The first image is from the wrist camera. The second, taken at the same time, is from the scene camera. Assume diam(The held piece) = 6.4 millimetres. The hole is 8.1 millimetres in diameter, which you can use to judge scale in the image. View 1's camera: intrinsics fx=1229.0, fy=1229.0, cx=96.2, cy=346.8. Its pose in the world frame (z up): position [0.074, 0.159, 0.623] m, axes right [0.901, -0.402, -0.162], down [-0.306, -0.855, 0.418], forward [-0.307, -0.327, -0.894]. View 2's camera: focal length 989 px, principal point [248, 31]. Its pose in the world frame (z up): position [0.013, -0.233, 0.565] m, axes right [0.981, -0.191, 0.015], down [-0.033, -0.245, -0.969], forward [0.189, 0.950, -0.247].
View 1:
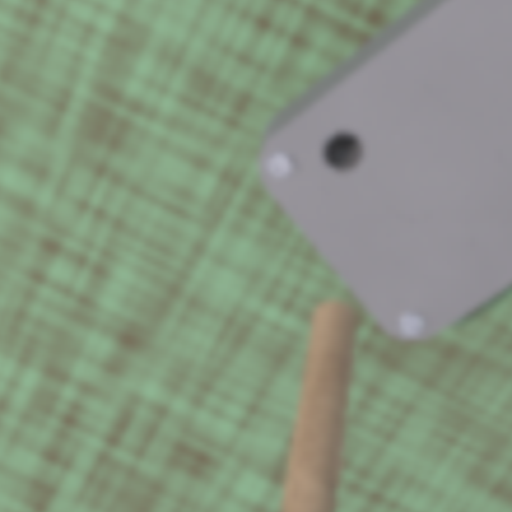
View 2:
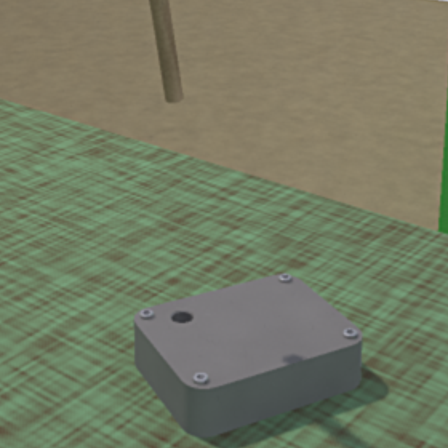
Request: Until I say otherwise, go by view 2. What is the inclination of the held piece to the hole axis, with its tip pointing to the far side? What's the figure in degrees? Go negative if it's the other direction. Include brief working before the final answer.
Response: If it were straight, the held piece would be seen about 72° from end-on
It's seen about 62° from end-on
Its rear end leans 72 - 62 = 10° to the near side, so its tip points to the far side
Answer: 10
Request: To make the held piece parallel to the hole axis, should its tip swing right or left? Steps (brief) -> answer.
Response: Tip at [174, 98]
30 mm back along its center line: [162, 20]
If it were straight, that would be at [174, 14]
The difference has a component of 11.8 px left
At about 2.99 px/mm, that's 11.8 / 2.99 = 3.9 mm
Its rear end leans asin(3.9 / 30) = 7° that way, so its tip points right
Answer: Left
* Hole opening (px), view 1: [343, 152]
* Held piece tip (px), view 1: [335, 319]
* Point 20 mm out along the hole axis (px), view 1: [345, 181]
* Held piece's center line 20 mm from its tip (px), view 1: [323, 406]
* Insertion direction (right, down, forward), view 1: [0.16, -0.42, 0.89]
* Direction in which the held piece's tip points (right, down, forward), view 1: [0.23, -0.59, 0.77]
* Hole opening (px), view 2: [182, 316]
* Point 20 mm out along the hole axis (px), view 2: [182, 266]
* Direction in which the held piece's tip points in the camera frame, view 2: [0.10, 0.90, 0.42]
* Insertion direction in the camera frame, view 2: [-0.01, 0.97, 0.25]
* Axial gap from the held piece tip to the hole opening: 84.0 mm
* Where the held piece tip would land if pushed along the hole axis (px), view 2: [175, 316]
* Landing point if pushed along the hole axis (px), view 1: [330, 156]
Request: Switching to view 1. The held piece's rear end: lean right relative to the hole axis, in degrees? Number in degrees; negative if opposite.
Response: -6
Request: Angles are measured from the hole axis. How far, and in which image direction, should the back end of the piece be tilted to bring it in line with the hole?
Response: 6° to the right
